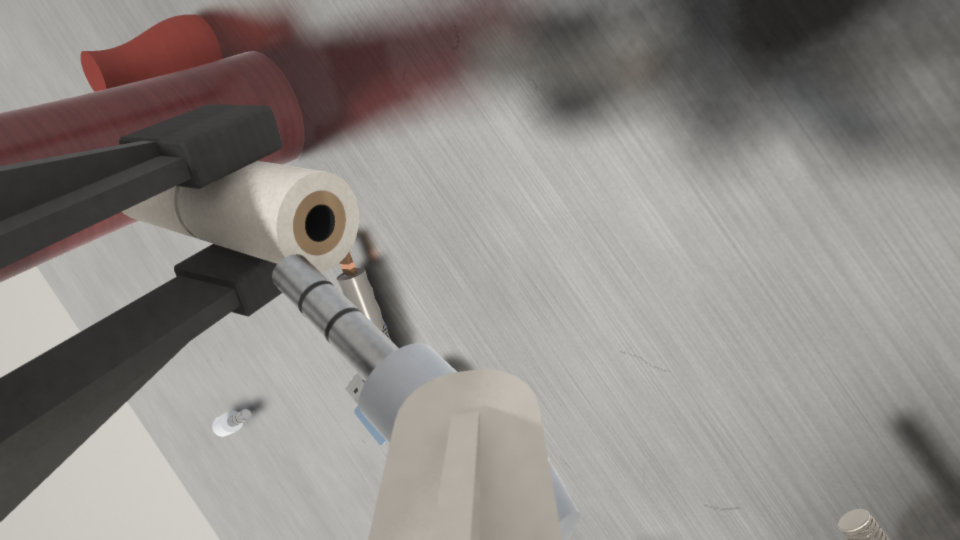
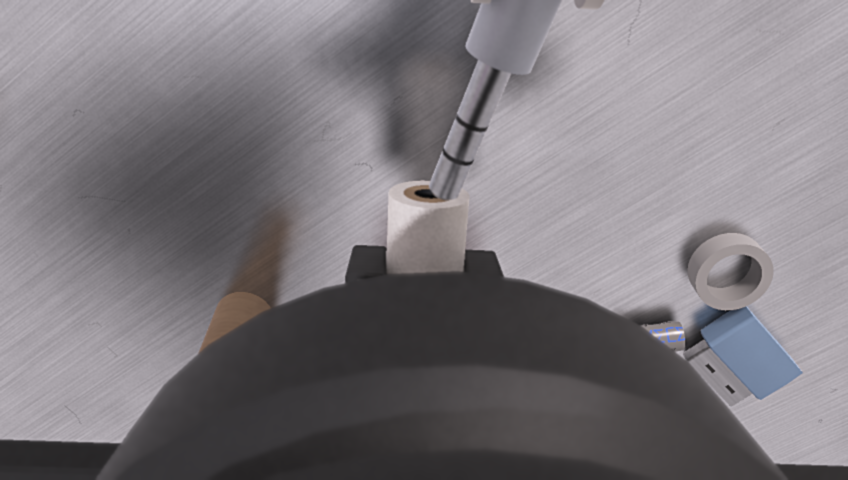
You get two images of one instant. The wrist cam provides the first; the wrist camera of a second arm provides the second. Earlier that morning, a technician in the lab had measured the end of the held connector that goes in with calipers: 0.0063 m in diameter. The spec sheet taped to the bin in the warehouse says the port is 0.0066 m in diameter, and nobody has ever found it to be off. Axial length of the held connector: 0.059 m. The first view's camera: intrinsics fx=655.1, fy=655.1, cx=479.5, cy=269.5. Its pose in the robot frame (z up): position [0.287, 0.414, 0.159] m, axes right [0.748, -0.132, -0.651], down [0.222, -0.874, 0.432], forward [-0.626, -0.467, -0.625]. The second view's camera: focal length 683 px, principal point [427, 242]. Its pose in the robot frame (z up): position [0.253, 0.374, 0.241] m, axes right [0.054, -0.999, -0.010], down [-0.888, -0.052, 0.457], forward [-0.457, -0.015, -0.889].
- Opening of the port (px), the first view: [320, 223]
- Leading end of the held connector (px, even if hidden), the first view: [287, 268]
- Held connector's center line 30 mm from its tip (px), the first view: [398, 381]
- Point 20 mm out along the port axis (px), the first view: [403, 242]
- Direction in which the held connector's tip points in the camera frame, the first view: [-0.66, -0.51, 0.55]
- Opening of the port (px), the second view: [429, 193]
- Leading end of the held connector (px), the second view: [442, 193]
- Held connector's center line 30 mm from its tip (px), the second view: [498, 57]
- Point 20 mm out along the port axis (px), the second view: [434, 102]
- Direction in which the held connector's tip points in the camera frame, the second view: [-0.32, 0.77, 0.55]
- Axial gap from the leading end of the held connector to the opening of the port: 4.0 mm
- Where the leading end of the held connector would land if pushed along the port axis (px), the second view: [441, 212]
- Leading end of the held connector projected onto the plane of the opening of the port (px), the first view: [272, 263]
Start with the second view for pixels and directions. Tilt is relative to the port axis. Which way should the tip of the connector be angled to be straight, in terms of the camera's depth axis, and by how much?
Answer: Toward the camera, 11°
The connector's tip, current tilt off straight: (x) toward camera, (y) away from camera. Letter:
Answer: y
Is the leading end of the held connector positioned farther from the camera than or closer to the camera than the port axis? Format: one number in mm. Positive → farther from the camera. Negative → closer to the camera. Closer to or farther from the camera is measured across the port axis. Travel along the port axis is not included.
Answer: -10.9
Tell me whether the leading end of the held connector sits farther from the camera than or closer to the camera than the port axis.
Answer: Closer
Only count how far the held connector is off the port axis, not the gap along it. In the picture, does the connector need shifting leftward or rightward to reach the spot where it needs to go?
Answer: It needs shifting leftward.
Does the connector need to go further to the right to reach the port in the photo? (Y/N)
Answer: N
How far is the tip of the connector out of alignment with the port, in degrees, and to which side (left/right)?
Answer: 16 degrees, left
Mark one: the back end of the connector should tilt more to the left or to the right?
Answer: left
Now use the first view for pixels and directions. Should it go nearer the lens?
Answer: No
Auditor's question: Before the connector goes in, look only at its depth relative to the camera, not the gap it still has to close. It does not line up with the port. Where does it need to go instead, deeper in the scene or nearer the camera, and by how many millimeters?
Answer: Deeper in the scene, 7.2 mm
